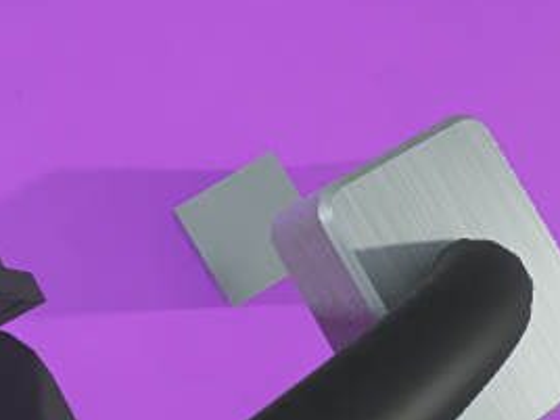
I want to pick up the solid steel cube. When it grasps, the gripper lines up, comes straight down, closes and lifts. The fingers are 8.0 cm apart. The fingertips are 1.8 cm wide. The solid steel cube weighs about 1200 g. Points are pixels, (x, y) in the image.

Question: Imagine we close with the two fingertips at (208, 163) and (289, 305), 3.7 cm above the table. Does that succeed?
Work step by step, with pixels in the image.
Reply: Way in: clear.
The fingers overlap it by 1.7 cm from their tips.
Width at the pads: 5.4 cm
Once gripped, the pads press on it head-on.
Weight: about 1200 g
Center of mass: (247, 233), 0.1 cm horizontally from the middle of where it's gripped
The pads can hold that.
Answer: Yes
